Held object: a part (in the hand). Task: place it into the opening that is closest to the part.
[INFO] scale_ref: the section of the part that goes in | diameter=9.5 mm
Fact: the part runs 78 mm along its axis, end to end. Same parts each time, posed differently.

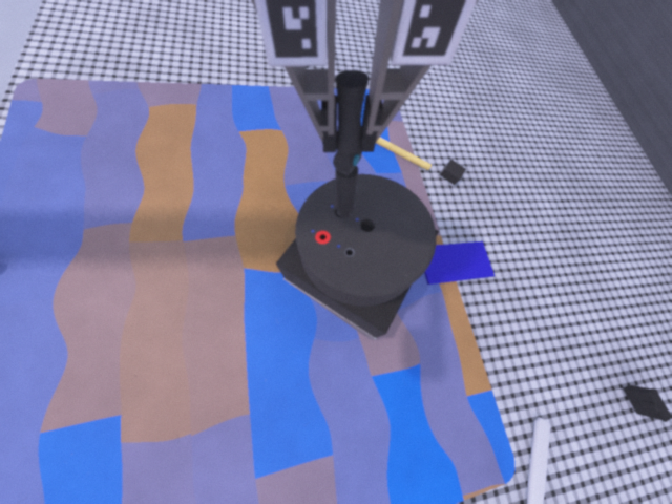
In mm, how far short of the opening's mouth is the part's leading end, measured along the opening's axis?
6.3 mm

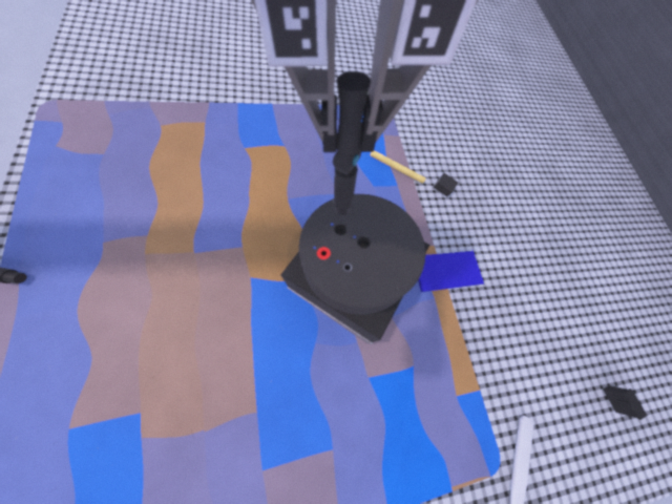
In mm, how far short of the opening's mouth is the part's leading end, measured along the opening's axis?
26.1 mm

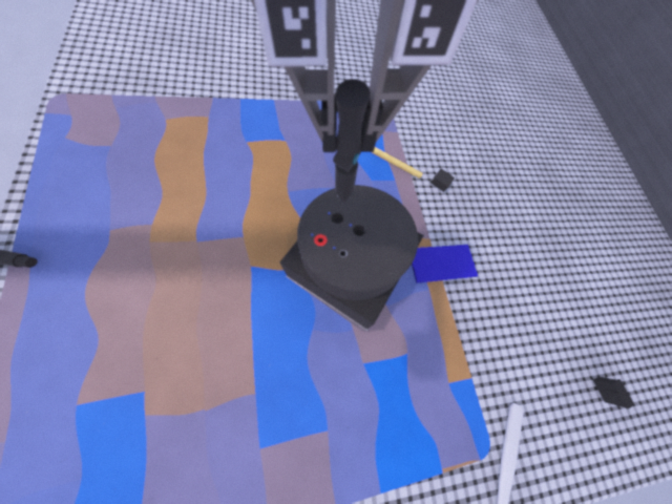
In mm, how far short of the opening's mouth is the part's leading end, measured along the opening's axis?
30.2 mm

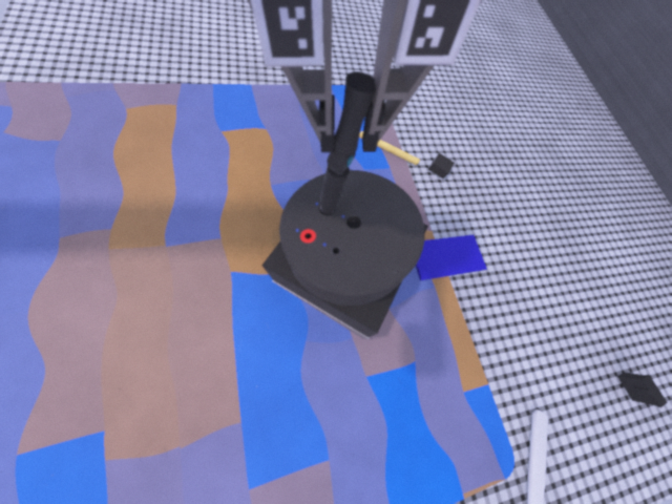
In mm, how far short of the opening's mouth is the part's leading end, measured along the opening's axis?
1.9 mm

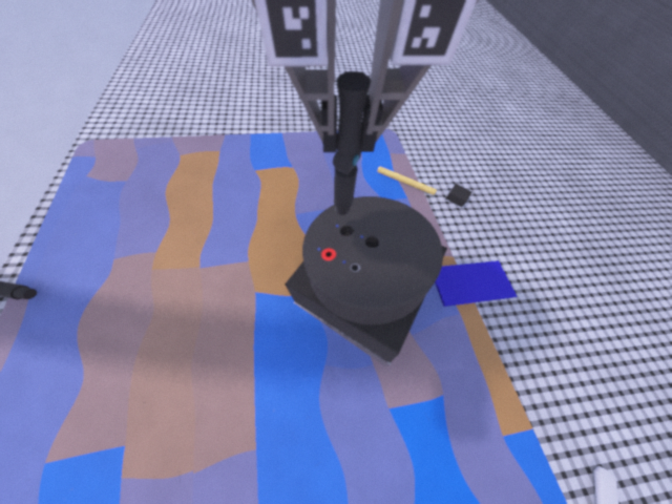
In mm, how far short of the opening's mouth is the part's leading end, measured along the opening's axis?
18.0 mm

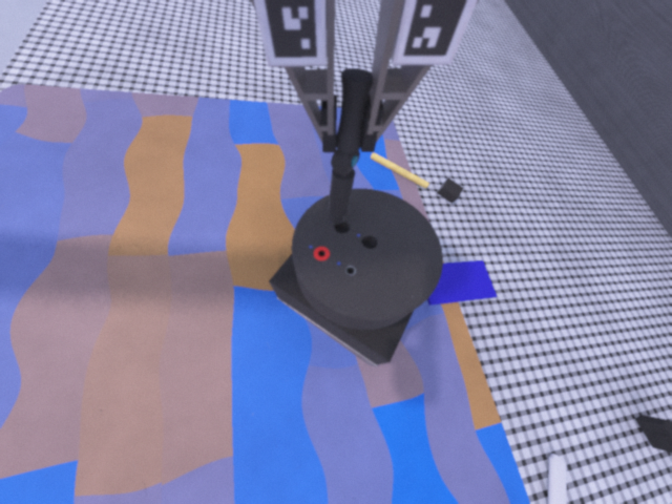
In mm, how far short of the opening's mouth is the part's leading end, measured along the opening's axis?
2.8 mm

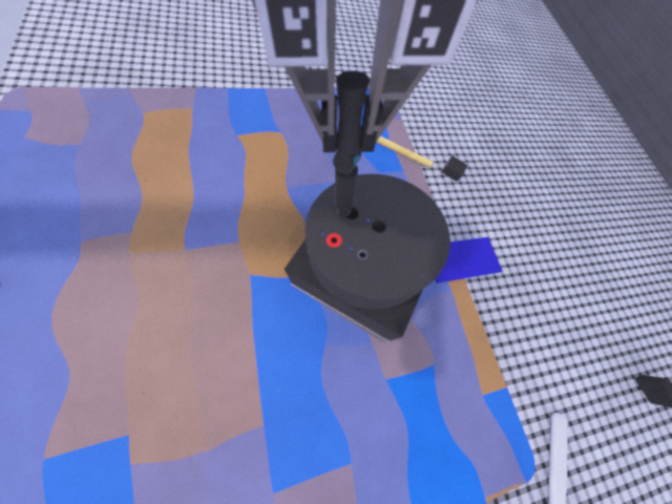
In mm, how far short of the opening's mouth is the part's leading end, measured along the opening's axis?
3.1 mm

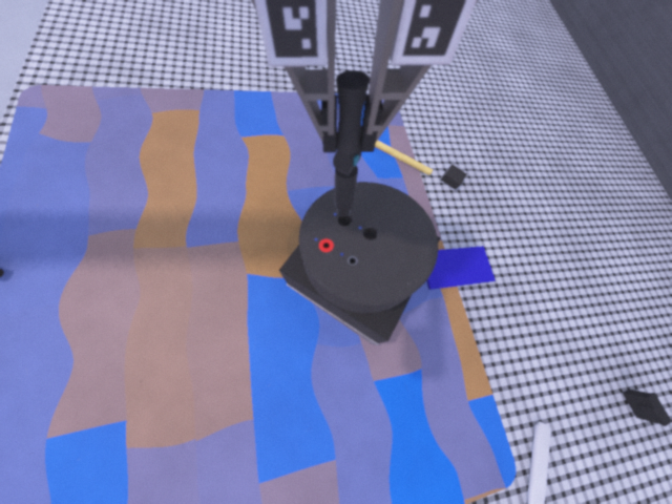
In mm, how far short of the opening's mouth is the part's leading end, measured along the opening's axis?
10.2 mm
